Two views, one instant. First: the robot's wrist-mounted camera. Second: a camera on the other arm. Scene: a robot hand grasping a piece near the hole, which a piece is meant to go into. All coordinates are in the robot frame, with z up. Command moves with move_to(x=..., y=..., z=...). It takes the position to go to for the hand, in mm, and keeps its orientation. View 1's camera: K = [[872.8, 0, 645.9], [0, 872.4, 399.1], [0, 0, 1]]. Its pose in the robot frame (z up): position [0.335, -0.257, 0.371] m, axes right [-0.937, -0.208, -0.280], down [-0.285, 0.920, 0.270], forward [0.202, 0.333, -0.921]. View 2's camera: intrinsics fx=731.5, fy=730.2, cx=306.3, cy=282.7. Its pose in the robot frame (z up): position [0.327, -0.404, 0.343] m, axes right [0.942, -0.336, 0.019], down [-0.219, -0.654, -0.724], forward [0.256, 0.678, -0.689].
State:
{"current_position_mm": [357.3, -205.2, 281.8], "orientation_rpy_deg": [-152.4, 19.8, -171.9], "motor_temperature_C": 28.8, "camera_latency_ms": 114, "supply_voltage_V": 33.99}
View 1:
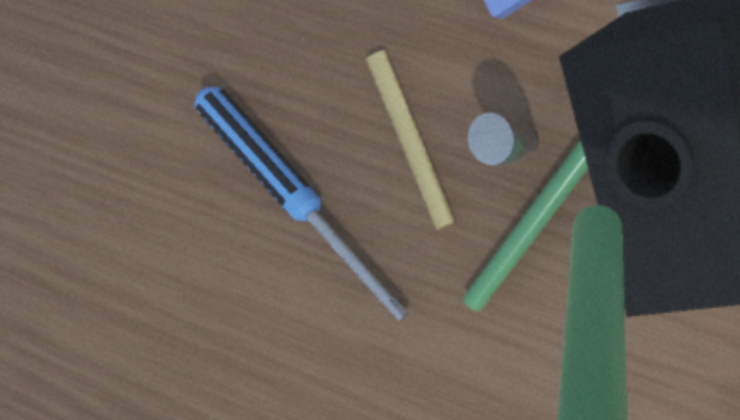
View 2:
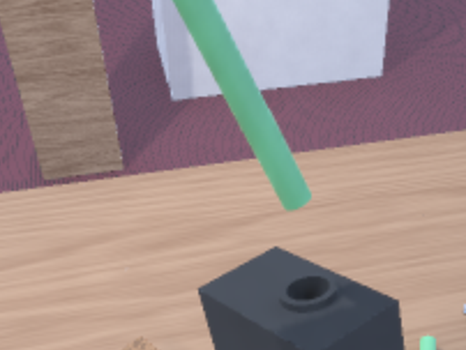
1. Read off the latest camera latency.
114 ms
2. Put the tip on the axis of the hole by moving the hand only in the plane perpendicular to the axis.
move_to(x=354.1, y=-209.4, z=282.6)
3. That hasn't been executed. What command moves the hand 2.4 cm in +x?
move_to(x=381.3, y=-205.2, z=281.8)
